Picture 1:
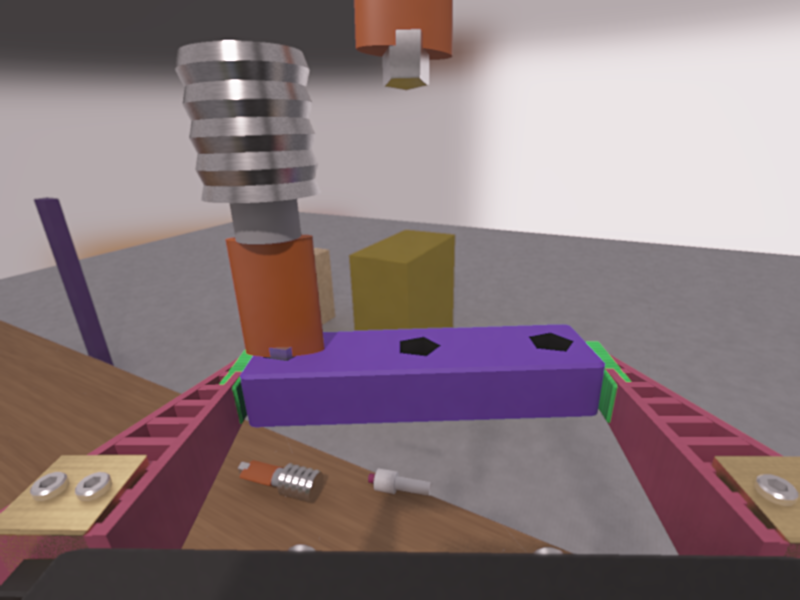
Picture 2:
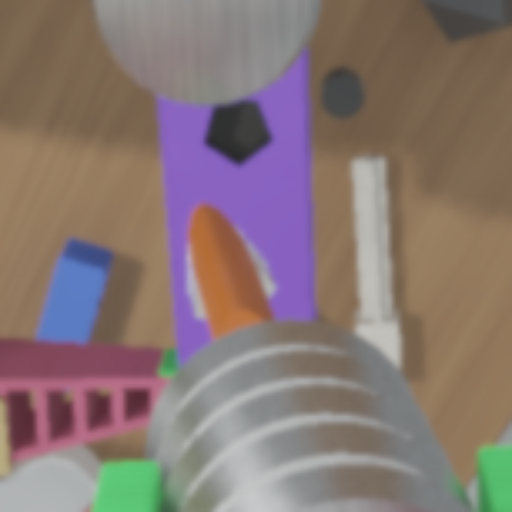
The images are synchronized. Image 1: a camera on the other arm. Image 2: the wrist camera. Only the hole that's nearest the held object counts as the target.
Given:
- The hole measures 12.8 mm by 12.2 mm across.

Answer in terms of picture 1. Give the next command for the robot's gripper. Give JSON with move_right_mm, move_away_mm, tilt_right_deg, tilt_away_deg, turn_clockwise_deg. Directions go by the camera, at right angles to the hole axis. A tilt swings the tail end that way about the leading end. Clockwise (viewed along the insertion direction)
{"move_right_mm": 1.6, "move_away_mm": 0.2, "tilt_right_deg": -1, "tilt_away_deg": -9, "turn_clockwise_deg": 15}
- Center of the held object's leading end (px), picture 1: (405, 83)
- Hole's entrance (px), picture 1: (418, 346)
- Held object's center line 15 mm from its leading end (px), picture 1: (405, 12)
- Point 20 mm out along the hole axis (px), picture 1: (416, 280)
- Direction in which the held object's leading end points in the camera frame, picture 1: [0.01, 0.98, 0.20]
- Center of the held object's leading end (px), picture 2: (222, 262)
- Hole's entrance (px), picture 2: (237, 131)
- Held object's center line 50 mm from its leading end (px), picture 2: (283, 445)
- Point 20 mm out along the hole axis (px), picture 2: (234, 165)
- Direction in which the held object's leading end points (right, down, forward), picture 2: [-0.12, -0.42, 0.90]
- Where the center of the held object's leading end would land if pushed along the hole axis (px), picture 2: (236, 122)
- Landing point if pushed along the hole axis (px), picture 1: (412, 346)
